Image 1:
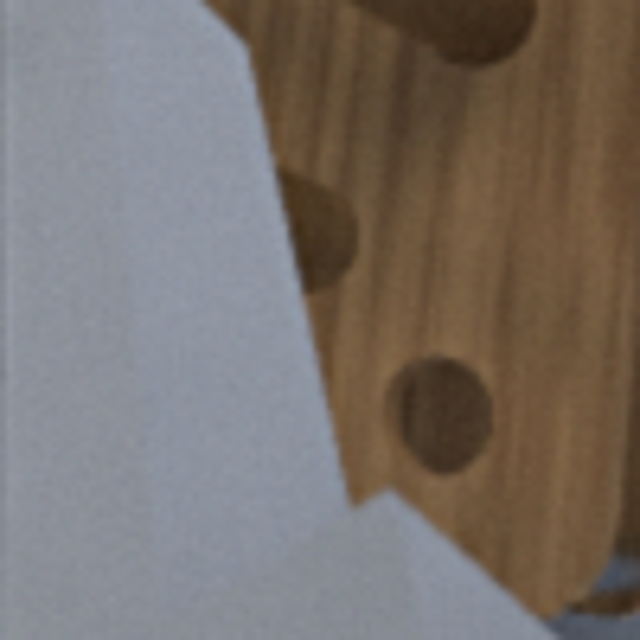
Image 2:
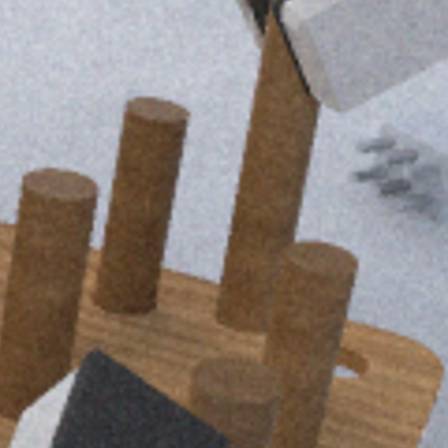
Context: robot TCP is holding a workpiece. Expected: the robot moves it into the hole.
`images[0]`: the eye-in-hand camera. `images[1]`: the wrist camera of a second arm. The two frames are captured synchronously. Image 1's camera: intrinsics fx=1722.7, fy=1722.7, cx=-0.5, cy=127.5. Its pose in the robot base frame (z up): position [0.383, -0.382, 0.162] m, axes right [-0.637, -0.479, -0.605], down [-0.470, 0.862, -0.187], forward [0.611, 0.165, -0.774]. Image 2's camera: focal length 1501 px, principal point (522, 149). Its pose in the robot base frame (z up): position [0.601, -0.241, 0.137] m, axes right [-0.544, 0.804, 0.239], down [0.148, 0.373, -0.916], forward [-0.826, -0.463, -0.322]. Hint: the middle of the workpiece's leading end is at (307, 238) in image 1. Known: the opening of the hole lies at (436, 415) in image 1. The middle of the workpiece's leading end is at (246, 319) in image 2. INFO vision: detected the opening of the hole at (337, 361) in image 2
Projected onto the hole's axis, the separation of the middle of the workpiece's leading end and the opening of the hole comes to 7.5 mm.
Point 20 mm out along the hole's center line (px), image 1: (322, 399)
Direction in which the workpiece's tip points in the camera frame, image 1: [0.57, 0.21, 0.79]
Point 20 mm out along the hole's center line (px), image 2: (364, 241)
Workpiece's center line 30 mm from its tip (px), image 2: (283, 122)
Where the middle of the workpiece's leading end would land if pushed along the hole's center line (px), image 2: (237, 365)
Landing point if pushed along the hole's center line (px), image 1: (348, 250)
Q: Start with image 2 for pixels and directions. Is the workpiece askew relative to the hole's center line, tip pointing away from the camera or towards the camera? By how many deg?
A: Towards, 2.3 degrees
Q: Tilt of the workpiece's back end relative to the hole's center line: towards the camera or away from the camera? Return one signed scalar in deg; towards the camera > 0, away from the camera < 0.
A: -2.3
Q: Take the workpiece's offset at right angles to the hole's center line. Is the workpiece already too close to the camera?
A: Yes
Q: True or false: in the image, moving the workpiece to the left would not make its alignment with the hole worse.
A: False
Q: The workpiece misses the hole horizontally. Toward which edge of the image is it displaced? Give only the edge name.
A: left
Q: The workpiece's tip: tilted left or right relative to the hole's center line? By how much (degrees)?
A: Right, 1.1 degrees
